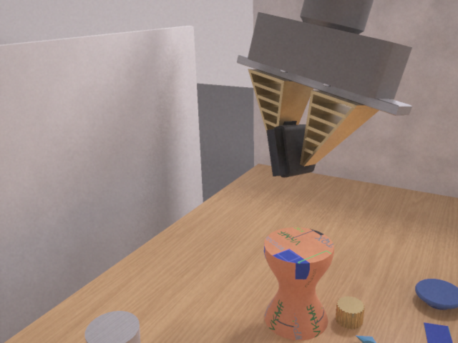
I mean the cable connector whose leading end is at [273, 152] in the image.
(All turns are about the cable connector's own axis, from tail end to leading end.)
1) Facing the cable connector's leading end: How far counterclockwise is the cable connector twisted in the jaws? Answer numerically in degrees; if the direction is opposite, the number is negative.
28
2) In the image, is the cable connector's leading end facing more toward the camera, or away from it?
Toward
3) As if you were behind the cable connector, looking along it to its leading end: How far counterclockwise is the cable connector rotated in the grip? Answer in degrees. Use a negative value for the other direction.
-28
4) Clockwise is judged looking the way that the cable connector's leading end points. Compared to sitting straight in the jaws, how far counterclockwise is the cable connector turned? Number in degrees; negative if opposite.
-28
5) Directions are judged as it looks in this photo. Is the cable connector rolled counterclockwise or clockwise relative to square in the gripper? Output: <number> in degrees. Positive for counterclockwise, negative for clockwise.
28
